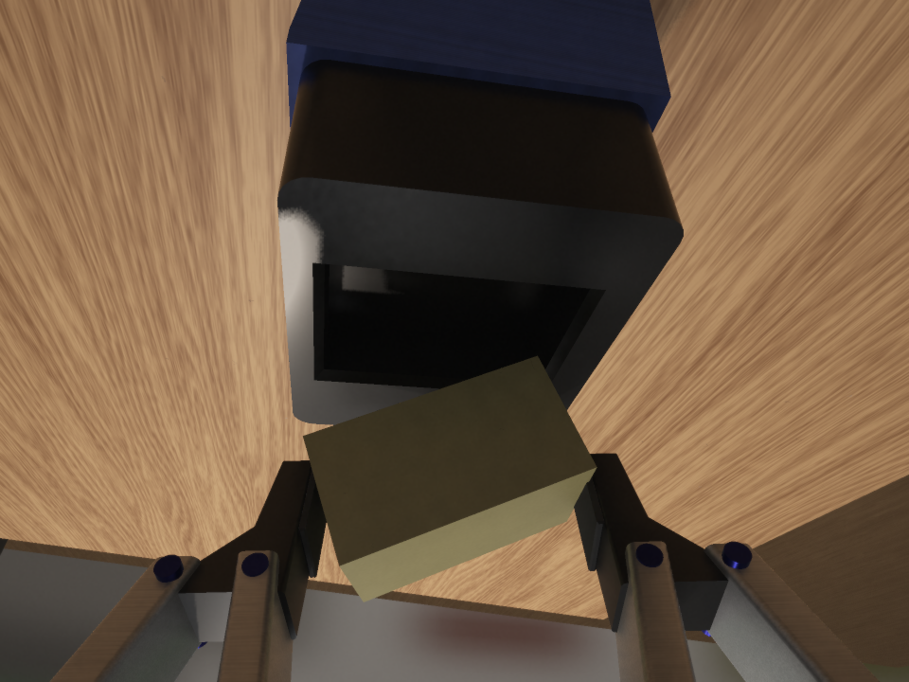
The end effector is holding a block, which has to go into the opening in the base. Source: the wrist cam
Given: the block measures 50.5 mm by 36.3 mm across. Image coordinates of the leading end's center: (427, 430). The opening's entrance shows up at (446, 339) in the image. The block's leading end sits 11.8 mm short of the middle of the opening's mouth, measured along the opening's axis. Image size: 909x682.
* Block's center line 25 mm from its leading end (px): (468, 535)
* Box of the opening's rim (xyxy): [322, 271, 592, 391]
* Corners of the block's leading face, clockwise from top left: (302, 435), (537, 355), (521, 426), (332, 495)
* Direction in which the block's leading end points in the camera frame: [-0.35, -0.79, 0.50]
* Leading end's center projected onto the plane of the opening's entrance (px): (427, 385)
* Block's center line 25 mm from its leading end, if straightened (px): (427, 541)
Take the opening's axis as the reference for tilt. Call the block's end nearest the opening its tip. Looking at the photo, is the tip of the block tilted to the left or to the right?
To the left.
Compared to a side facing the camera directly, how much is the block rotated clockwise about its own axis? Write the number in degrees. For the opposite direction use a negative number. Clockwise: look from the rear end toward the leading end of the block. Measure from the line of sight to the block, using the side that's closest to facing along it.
7
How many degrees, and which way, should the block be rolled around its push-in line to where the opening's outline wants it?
10° clockwise.
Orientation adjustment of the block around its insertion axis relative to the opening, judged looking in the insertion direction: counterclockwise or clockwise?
clockwise
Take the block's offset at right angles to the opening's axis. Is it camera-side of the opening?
No.
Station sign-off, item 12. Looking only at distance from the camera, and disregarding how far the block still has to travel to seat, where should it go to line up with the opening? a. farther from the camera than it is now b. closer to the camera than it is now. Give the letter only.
b
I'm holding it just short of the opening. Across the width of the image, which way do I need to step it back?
To the right.
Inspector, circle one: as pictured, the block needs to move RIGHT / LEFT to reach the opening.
Right
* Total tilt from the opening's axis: 20°
